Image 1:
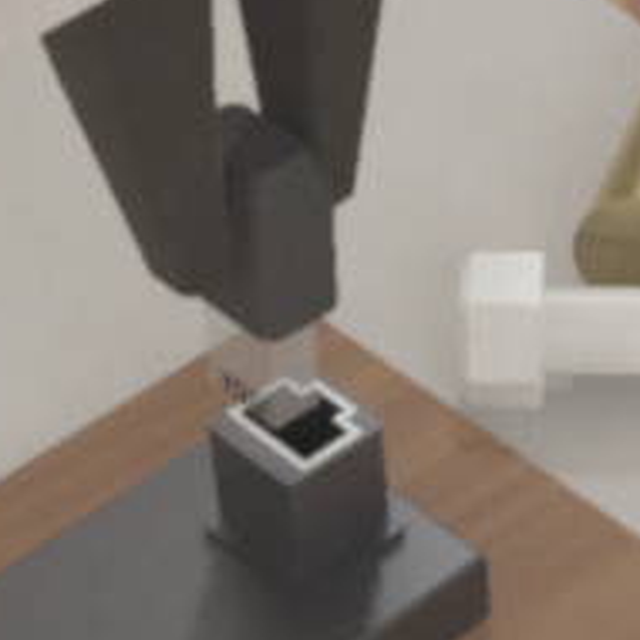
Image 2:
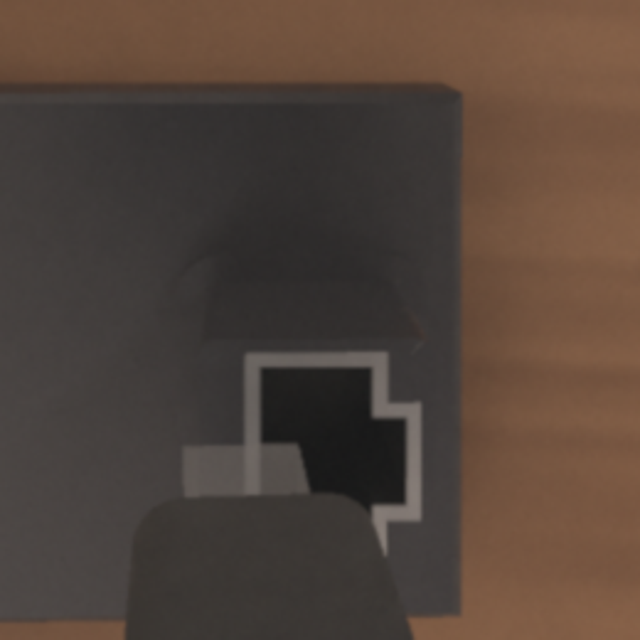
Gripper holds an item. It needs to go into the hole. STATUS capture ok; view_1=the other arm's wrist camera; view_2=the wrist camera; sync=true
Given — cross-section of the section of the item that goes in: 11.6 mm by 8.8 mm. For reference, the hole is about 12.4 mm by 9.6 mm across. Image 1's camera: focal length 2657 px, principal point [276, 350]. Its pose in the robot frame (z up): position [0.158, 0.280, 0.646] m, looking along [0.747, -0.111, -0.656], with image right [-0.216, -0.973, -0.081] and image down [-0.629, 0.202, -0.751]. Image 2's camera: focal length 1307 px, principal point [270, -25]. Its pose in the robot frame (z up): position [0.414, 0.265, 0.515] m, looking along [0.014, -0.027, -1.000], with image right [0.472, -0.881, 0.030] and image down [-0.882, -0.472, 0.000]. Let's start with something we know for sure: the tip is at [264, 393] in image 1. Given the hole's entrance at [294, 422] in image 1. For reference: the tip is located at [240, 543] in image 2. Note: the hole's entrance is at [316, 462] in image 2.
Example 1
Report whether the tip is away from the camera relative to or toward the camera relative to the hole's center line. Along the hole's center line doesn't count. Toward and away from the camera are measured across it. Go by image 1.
toward
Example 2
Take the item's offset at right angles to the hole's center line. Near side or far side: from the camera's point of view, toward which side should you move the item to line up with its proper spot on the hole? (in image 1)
Far side
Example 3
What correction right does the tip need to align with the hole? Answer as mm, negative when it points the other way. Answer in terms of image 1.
+3.2
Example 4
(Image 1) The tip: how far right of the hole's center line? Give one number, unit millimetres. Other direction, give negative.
-3.2
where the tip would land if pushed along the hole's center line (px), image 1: [270, 448]
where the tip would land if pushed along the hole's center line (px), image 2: [239, 484]
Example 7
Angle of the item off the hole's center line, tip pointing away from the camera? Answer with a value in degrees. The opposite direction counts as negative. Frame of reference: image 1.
-1
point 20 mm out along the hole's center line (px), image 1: [280, 294]
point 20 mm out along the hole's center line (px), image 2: [342, 612]
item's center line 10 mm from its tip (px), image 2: [249, 630]
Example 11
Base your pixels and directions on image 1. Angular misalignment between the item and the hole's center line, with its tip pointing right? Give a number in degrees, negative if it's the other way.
-2
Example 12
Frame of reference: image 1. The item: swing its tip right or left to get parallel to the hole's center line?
right
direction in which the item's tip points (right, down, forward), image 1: [0.05, 0.77, 0.64]
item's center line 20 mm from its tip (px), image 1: [254, 257]
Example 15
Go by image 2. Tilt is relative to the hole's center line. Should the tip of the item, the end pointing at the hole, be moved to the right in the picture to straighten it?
Yes
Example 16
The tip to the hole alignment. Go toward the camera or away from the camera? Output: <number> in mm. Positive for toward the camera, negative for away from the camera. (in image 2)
+0.9
